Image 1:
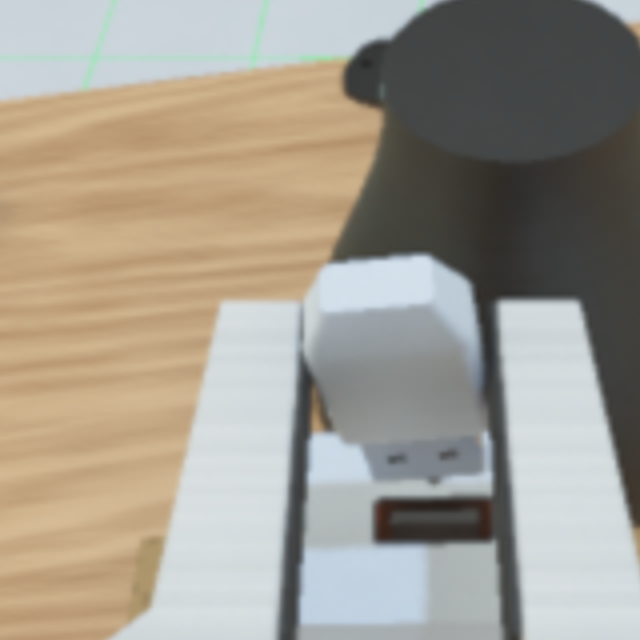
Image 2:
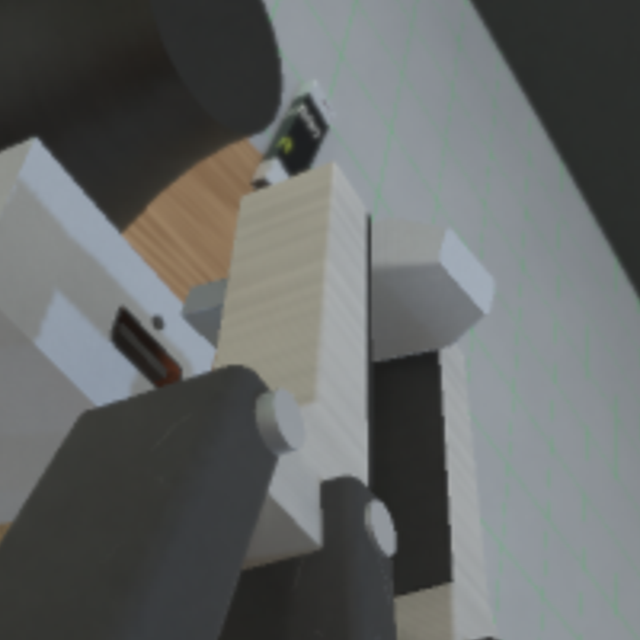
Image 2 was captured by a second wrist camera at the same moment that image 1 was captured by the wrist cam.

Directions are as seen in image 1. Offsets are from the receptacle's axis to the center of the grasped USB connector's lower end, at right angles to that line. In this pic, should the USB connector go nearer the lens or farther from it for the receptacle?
Nearer

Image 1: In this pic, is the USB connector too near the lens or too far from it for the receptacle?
Too far

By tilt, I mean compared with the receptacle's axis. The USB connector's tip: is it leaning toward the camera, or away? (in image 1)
away

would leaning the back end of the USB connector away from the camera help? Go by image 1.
yes

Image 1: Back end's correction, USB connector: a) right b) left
a

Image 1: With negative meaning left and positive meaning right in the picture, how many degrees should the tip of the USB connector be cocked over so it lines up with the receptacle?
-5°

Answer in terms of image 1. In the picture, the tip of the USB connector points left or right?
right
